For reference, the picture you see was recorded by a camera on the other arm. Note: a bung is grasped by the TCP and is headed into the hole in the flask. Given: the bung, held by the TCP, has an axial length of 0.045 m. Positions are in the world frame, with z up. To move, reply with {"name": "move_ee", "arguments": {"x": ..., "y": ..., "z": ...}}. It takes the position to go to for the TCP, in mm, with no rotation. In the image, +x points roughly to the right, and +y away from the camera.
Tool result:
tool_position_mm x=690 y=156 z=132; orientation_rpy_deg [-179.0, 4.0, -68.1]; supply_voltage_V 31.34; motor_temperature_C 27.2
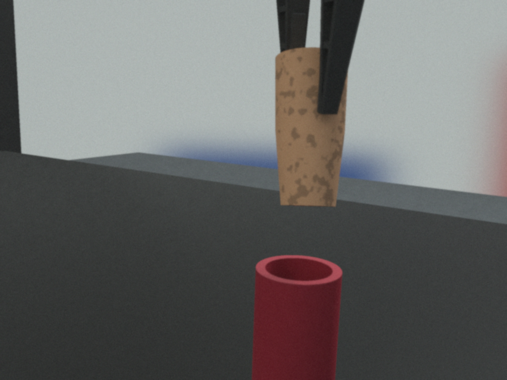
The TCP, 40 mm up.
{"name": "move_ee", "arguments": {"x": 690, "y": 156, "z": 172}}
